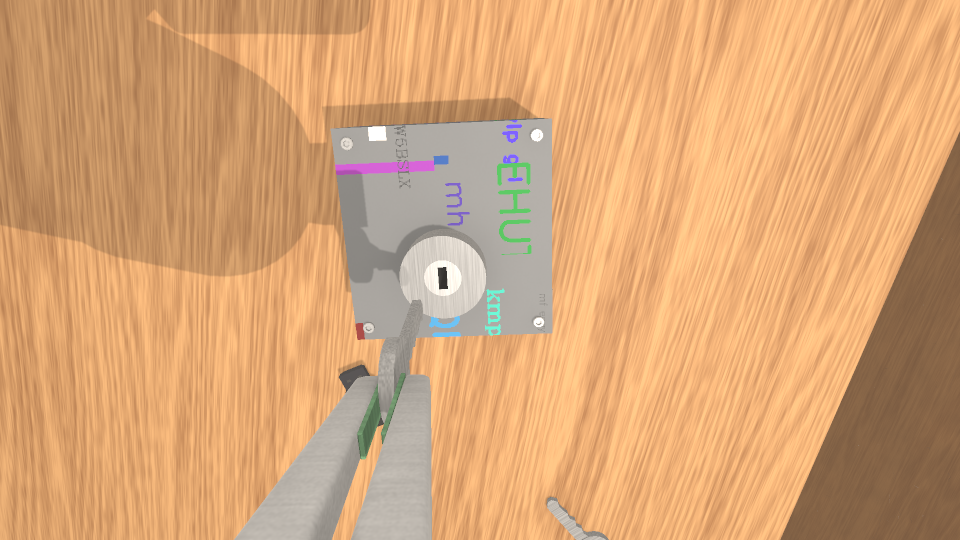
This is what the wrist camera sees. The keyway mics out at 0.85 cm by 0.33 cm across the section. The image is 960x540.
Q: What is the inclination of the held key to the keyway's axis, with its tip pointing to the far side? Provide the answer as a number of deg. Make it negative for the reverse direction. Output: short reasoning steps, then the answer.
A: If it were straight, the held key would be seen about 23° from end-on
It's seen about 25° from end-on
Its tail end leans 25 - 23 = 2° to the far side, so its tip points to the near side
=> -2
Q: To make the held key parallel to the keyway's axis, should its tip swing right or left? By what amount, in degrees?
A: right, 1 degree
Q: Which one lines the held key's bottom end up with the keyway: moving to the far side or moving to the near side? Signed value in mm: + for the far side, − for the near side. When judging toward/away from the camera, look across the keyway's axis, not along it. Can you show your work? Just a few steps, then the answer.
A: Tip at (418, 307), keyway at (442, 278)
Gap along the axis ≈ 22.6 mm
Pushed straight in, it lands at (426, 284)
Its miss has a component of 11.0 px to the far side
Scale that way ≈ 2.56 px/mm
Offset = 11.0 / 2.56 = 4.3 mm
=> -4.3
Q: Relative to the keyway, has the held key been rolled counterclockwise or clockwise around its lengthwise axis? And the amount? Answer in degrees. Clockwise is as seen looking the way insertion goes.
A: 0 degrees
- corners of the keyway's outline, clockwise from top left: (437, 267), (446, 267), (447, 288), (439, 289)
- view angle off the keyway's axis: 19 degrees
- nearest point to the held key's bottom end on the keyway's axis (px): (436, 299)
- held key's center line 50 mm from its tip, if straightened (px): (390, 387)
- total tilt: 2 degrees
